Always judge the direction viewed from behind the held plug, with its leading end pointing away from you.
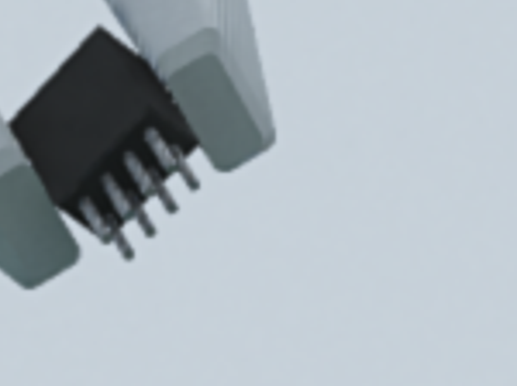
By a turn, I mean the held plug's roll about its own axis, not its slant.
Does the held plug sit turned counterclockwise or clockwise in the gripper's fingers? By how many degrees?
19.5 degrees clockwise
